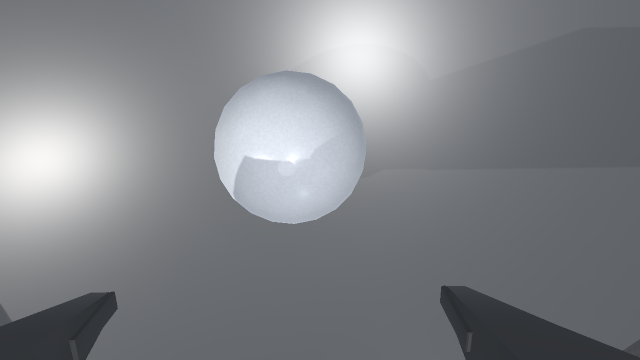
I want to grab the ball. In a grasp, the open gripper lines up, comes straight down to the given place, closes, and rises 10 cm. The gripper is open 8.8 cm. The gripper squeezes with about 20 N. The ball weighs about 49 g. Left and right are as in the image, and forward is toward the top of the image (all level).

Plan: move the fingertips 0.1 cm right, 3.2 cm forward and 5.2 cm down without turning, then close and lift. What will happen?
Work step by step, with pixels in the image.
Open fingertips: (170, 143) and (408, 140)
Their height above the table: 2.2 cm
Way in: clear.
The fingers overlap it by 3.2 cm from their tips.
Width at the pads: 5.3 cm
Once gripped, the pads press on it head-on.
Weight: about 49 g
Center of mass: (291, 148), 0.2 cm horizontally from the middle of where it's gripped
The pads can hold that.
Answer: It's held firmly, and lifts cleanly.

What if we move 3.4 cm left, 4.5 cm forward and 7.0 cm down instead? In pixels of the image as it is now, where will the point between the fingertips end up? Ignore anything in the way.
(206, 101)

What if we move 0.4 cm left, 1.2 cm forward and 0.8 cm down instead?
(266, 244)

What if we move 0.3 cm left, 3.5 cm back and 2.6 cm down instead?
(279, 339)

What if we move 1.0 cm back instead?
(280, 328)
